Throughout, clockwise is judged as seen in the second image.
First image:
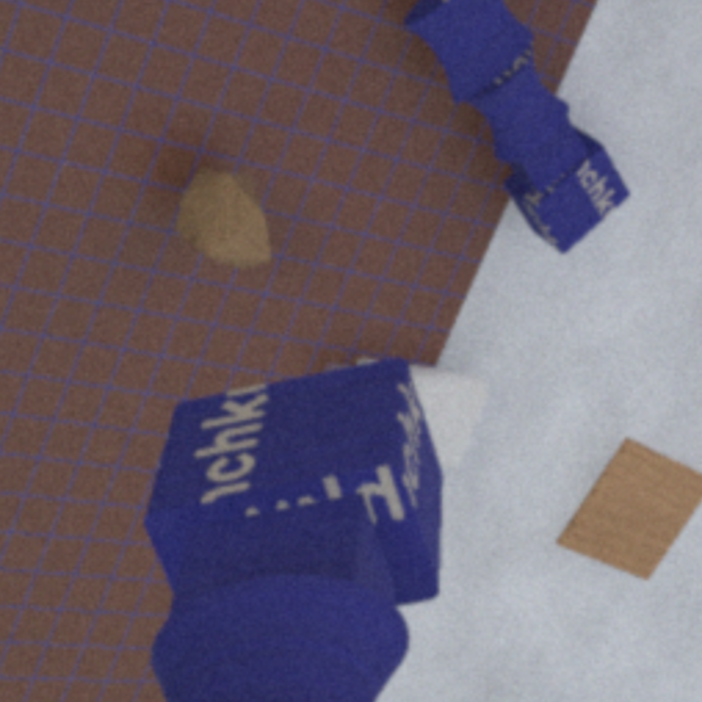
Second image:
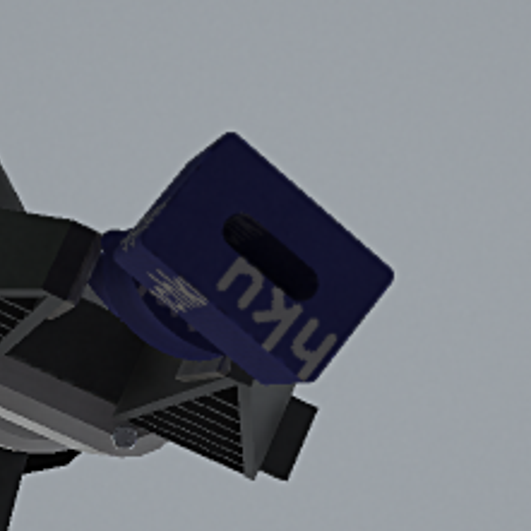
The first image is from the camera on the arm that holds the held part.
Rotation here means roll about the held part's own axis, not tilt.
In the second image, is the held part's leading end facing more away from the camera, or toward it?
Toward
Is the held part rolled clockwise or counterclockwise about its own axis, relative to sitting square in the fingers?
Clockwise
